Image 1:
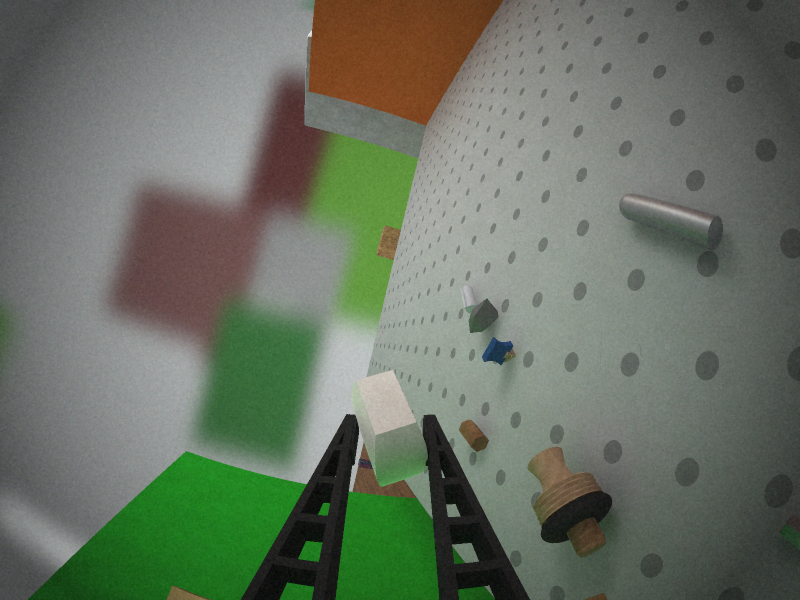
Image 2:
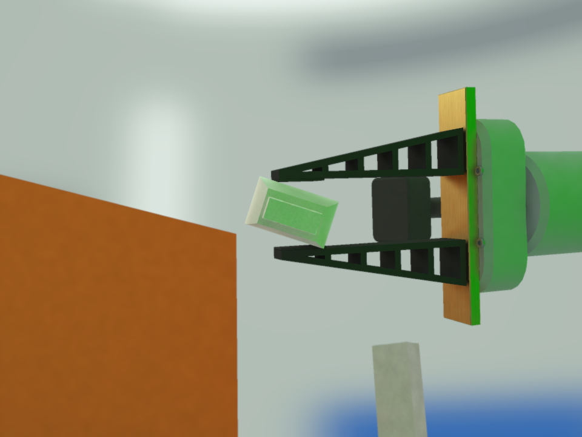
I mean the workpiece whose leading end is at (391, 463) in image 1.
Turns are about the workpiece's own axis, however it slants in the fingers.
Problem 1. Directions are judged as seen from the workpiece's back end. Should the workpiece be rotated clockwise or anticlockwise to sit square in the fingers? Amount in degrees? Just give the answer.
Clockwise, 20°

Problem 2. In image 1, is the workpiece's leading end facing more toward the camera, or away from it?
Away
